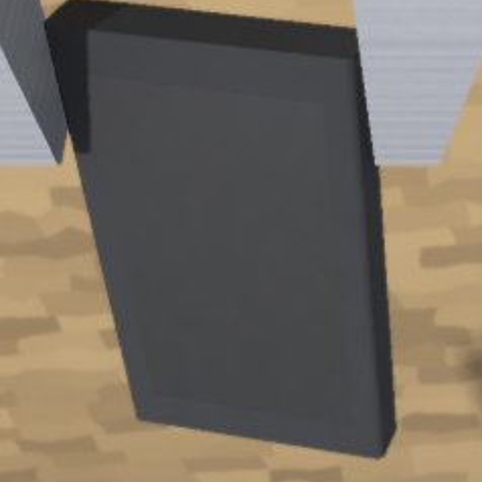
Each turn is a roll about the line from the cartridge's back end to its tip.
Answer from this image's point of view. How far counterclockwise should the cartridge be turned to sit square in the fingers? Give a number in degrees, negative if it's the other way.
14
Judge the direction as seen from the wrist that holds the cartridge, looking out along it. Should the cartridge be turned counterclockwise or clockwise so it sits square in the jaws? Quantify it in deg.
14° counterclockwise
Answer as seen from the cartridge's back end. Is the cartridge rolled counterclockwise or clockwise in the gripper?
Clockwise
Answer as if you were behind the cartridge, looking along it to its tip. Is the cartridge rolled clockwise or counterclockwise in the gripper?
Clockwise
